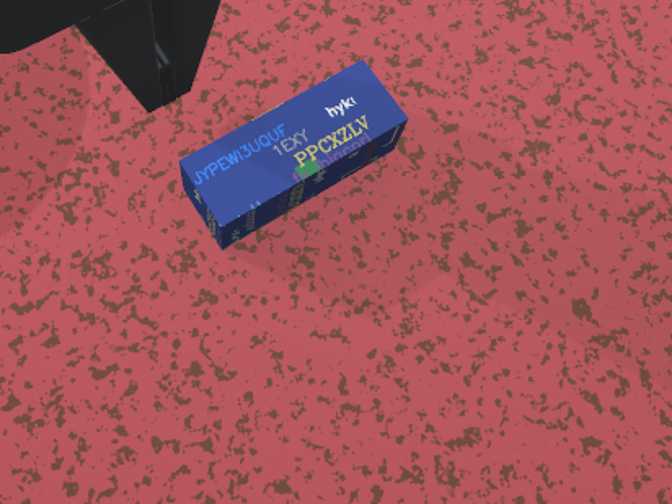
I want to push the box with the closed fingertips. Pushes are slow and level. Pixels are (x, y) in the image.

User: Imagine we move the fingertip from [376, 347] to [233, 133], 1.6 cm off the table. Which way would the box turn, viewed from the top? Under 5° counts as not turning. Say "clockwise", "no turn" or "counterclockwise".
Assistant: clockwise
